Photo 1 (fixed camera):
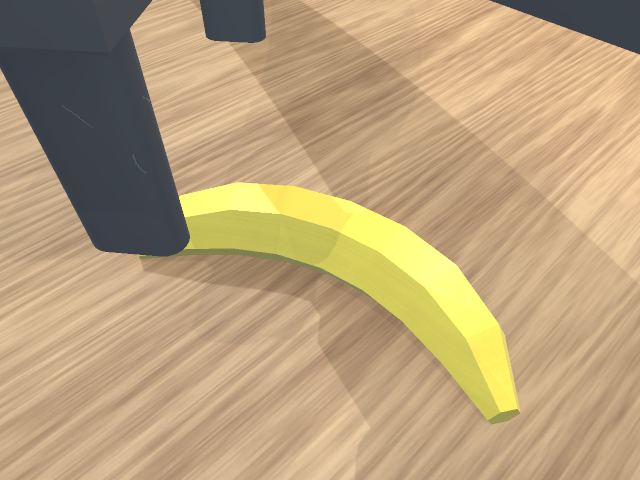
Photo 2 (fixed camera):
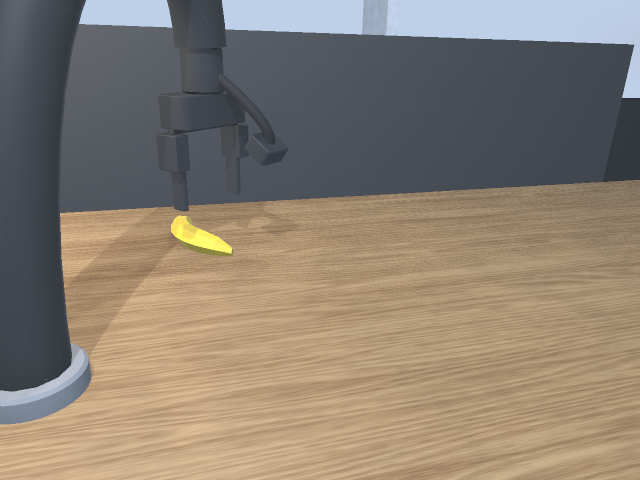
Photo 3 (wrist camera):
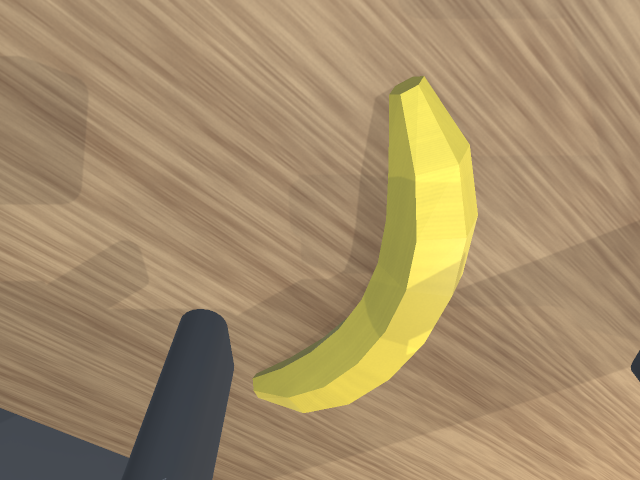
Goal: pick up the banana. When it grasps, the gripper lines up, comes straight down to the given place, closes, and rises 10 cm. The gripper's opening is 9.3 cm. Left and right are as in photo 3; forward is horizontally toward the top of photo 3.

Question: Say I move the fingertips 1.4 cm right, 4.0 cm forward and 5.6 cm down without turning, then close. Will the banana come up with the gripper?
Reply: No.
